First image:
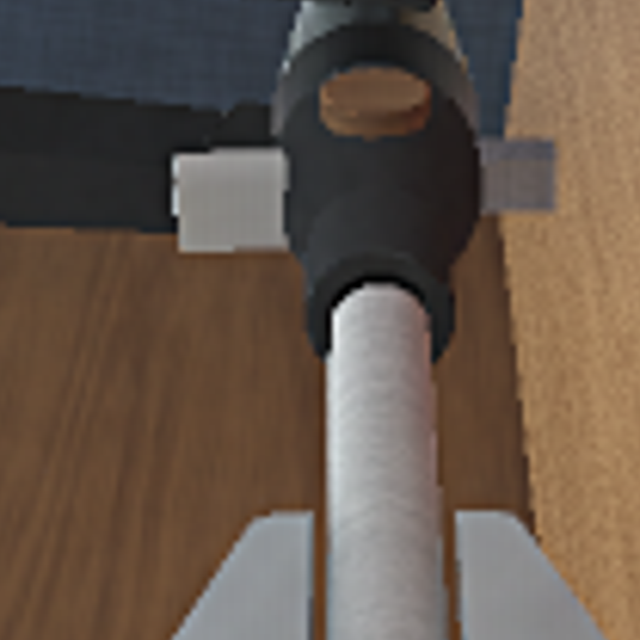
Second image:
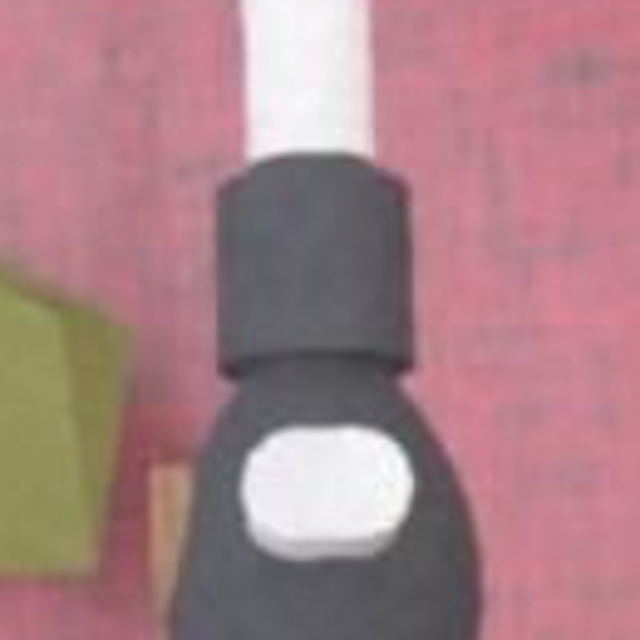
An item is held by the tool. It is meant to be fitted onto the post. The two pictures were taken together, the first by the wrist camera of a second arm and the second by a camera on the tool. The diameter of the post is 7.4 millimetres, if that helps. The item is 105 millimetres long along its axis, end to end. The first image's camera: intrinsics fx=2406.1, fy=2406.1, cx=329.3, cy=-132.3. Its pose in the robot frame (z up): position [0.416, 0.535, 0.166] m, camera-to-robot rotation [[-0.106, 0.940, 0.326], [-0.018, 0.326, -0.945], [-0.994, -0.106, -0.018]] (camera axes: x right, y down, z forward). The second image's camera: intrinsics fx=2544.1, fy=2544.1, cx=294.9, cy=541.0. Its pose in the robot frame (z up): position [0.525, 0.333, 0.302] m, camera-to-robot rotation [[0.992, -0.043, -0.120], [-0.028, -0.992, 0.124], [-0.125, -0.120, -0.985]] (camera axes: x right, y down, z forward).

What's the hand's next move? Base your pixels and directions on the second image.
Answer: It's lined up and straight, so guide it straight on.
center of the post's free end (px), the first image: [379, 328]
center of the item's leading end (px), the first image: [379, 319]
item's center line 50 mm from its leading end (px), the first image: [373, 58]
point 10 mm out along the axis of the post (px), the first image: [378, 265]
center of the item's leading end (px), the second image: [312, 188]
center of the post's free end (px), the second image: [311, 166]
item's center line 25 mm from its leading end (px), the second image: [324, 607]
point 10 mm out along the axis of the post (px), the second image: [316, 332]
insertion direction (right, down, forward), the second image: [-0.03, -0.99, 0.13]
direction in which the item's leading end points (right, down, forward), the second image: [-0.03, -0.99, 0.13]
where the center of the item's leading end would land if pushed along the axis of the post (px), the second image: [311, 166]
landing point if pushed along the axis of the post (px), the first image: [379, 328]
